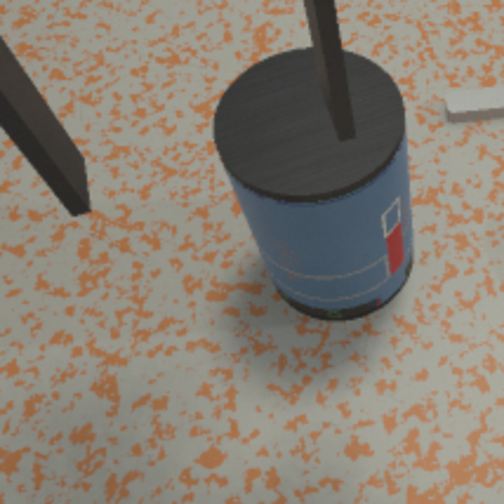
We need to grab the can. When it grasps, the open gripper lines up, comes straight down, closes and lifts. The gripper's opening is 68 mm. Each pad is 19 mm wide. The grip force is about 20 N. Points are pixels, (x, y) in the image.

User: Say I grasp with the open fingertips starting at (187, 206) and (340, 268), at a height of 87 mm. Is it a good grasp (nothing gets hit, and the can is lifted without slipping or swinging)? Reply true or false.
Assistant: false
